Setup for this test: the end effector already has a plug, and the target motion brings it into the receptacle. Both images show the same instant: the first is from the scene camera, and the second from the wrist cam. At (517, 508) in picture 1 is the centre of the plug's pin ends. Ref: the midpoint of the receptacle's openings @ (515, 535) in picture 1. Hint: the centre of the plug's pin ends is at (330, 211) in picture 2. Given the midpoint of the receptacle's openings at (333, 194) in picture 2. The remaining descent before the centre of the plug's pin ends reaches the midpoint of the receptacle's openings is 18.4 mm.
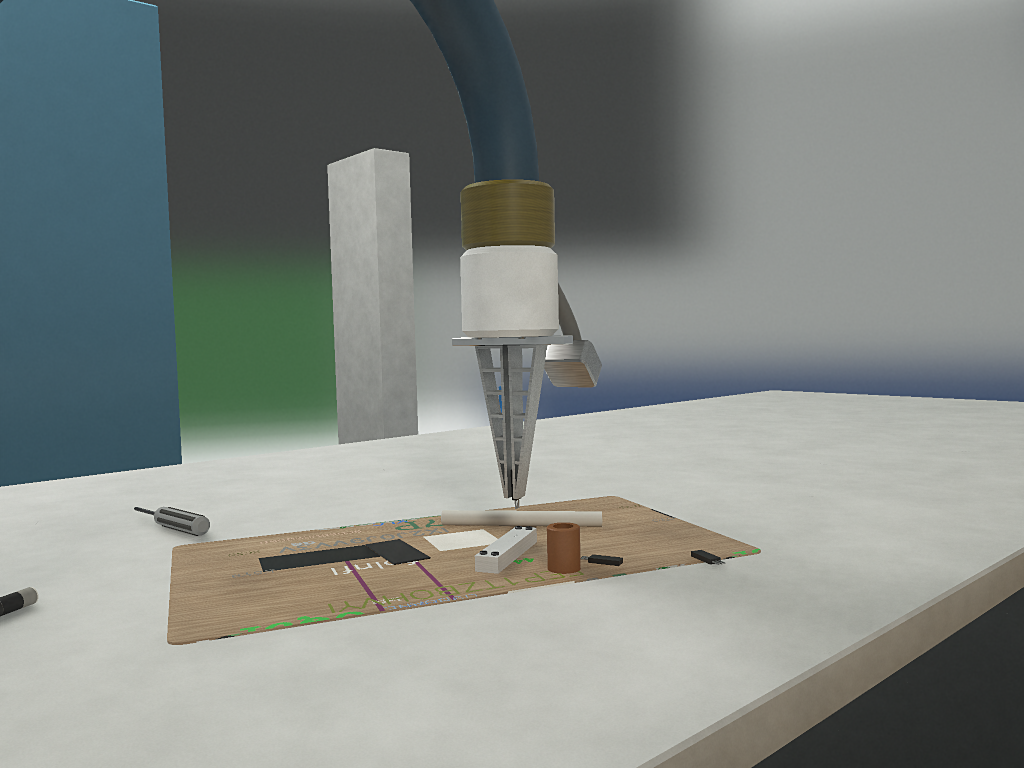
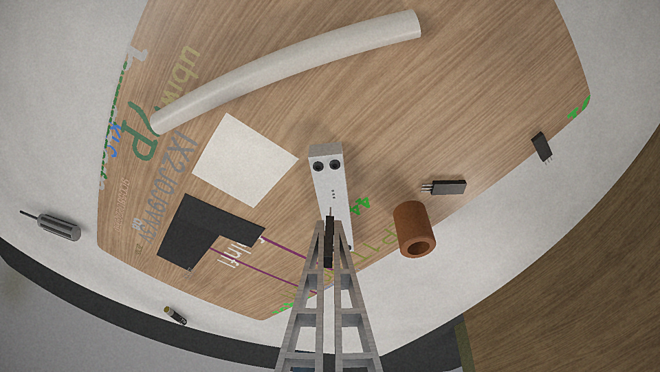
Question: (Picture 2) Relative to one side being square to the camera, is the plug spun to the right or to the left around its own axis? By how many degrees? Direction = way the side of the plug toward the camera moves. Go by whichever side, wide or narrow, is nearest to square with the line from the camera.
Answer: Hard to tell from this view: somewhere between 10° left and 20° right. A closer look or another angle would help.
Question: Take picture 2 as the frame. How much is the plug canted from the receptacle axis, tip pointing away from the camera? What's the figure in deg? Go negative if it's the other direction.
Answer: 1
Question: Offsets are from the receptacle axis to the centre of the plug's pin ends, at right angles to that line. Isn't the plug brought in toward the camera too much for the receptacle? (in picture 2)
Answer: Yes
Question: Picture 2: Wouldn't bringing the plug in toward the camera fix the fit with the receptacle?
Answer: No
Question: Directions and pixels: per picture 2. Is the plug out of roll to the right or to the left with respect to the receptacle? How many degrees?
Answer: Hard to tell from this view: somewhere between 3° right and 33° right. A closer look or another angle would help.
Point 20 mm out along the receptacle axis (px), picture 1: (515, 508)
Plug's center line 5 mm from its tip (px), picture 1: (516, 501)
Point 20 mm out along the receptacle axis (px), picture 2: (333, 223)
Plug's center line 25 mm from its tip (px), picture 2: (328, 255)
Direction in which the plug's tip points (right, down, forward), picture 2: [0.04, -0.65, 0.76]
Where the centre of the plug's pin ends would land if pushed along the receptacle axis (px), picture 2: (330, 185)
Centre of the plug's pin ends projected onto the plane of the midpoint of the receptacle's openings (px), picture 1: (517, 533)
